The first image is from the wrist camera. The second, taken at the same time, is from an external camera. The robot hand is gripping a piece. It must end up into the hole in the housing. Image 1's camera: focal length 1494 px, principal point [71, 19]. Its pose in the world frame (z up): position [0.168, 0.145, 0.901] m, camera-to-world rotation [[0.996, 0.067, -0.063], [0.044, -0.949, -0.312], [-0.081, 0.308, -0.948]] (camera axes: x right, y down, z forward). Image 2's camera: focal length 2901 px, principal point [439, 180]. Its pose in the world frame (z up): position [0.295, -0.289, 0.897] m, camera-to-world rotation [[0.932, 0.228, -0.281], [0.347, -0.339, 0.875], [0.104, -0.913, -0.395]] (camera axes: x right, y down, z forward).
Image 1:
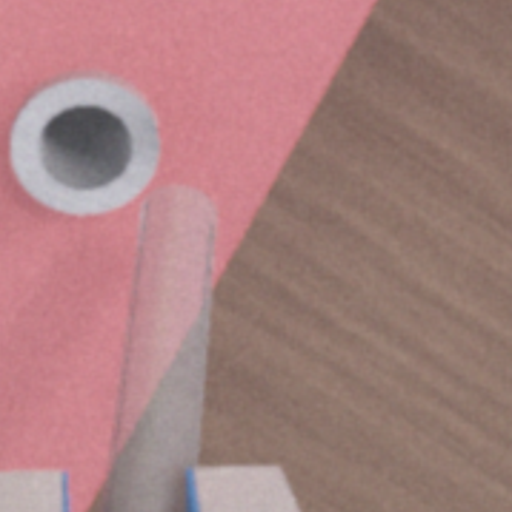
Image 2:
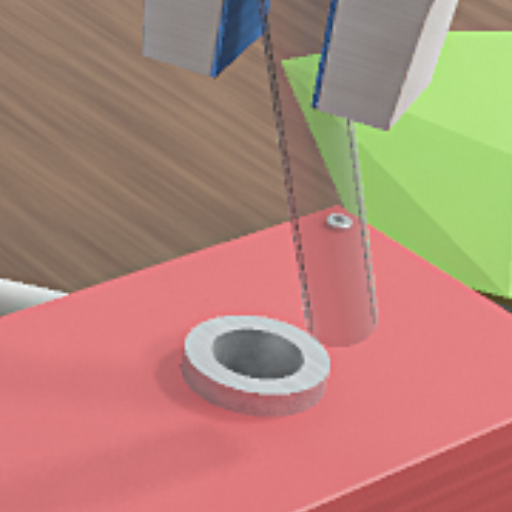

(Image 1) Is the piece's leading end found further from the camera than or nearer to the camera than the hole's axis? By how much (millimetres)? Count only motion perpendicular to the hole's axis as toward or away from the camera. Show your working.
Image 1: tip at [179, 211], hole at [85, 148]
Image 2: tip at [342, 321], hole at [257, 353]
Let g be the gap along the axis, d the offset away from image 1's camera, and s the offset to the right in image 1
s ≈ 12.0 mm
In image 1 it looks 9.3 mm out along the axis: 0.43 g + 0.9 d - 0.06 s = 9.3
In image 2 it looks 6.6 mm out along the axis: 0.86 g - 0.51 d - 0.09 s = 6.6
Solving: g = 12.1 mm, d = 5.4 mm
Answer: 5.4 mm further
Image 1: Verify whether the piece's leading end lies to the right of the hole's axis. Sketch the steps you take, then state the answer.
Tip at [179, 211], hole at [85, 148]
Gap along the axis ≈ 12.1 mm
Pushed straight in, it lands at [172, 171]
Its miss has a component of 83.7 px to the right
Scale that way ≈ 6.99 px/mm
Offset = 83.7 / 6.99 = 12.0 mm
Answer: yes
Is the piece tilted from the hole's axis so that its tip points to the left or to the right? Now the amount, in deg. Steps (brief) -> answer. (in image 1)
Tip at [179, 211]
30 mm back along its center line: [159, 393]
If it were straight, that would be at [200, 331]
The difference has a component of 46.6 px to the left
At about 8.41 px/mm, that's 46.6 / 8.41 = 5.5 mm
Its back end leans asin(5.5 / 30) = 11° that way, so its tip points to the right
Answer: 11° right
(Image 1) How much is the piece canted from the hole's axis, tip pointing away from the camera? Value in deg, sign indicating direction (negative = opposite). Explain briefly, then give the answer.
If it were straight, the piece would be seen about 28° from end-on
It's seen about 47° from end-on
Its back end leans 47 - 28 = 19° further from the camera, so its tip points nearer to the camera
Answer: -19
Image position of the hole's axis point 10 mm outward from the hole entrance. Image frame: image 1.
[87, 179]
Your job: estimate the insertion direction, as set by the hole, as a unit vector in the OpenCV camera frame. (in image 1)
[-0.01, -0.35, 0.94]
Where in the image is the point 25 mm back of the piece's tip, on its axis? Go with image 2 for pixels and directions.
[324, 192]
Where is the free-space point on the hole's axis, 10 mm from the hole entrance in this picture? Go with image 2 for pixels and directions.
[268, 295]
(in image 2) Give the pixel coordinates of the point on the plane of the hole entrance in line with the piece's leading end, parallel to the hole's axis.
[328, 393]
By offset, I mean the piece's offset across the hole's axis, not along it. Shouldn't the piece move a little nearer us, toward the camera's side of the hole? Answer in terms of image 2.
No
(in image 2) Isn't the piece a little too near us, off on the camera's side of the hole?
Yes
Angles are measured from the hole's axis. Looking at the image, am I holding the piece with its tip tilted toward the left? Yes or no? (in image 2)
No
